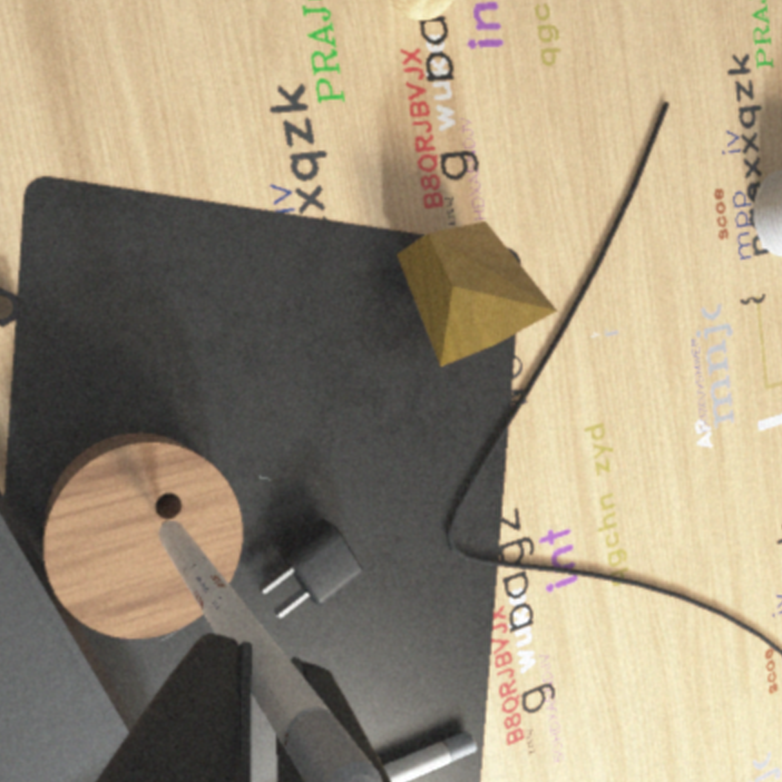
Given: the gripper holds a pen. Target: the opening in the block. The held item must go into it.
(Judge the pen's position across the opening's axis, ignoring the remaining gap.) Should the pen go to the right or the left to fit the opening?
It should go to the right.
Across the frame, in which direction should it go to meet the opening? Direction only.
right
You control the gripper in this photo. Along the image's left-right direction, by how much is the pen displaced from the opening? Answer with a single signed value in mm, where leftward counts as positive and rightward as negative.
+2.2 mm
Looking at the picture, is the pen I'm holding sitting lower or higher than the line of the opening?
lower
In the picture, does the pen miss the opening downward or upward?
It misses downward in the picture.
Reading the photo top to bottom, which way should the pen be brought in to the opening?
Toward the top
